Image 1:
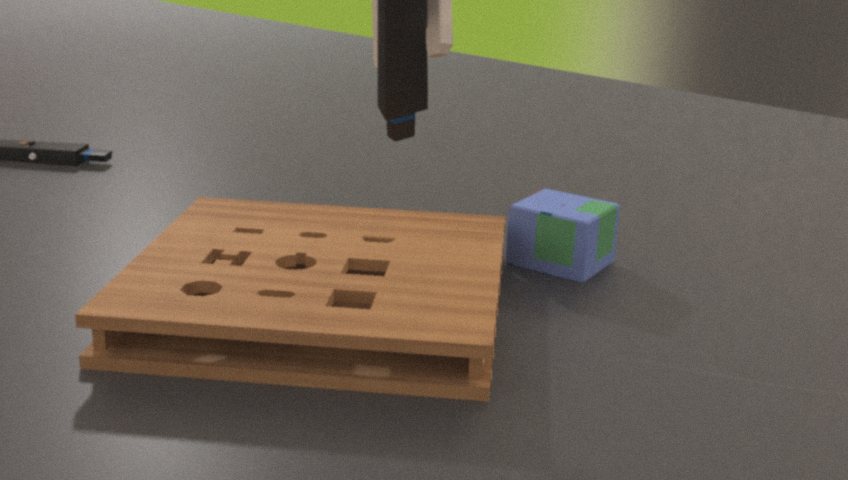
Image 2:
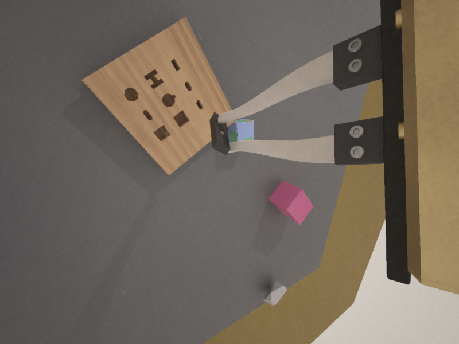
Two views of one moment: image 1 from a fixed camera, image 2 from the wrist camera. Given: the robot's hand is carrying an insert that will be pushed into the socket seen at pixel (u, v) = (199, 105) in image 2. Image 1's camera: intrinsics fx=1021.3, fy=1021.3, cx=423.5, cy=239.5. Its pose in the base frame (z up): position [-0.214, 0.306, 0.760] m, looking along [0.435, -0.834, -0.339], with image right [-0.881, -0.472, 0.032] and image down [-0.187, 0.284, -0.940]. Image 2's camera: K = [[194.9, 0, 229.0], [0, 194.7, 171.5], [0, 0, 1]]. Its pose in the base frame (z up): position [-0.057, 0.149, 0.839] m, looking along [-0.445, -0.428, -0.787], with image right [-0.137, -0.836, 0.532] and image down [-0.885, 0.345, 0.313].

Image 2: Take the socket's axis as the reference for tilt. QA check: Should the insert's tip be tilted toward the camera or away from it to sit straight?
The tip should be tilted 23° toward the camera.
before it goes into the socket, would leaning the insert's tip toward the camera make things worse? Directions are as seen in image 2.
no
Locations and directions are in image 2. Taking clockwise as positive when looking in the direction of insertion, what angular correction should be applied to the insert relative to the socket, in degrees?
29°
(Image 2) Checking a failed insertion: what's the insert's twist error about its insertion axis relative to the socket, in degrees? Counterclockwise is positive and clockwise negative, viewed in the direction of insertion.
29°
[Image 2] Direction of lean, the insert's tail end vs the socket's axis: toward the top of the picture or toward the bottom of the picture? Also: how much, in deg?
down, 22°
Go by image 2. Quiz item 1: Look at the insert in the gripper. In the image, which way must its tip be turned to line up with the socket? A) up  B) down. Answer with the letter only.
B
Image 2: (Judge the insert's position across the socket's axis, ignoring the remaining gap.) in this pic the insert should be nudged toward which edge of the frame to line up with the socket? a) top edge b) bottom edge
a
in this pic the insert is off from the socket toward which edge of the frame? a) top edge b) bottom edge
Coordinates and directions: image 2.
b
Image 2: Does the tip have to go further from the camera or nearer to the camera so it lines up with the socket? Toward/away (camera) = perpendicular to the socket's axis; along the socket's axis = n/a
nearer
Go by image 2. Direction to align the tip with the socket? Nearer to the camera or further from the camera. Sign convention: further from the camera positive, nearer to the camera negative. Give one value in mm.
-2.4
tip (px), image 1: (402, 135)
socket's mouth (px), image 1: (378, 239)
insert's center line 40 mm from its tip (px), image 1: (402, 15)
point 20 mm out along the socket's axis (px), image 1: (379, 170)
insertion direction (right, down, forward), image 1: [-0.03, 0.94, 0.34]
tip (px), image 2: (217, 115)
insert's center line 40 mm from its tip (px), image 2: (220, 140)
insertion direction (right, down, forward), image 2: [-0.53, -0.31, 0.79]
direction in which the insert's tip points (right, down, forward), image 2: [-0.10, -0.63, 0.77]
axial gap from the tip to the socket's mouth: 30.6 mm
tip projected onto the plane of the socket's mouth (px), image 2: (201, 112)
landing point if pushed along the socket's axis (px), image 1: (399, 243)
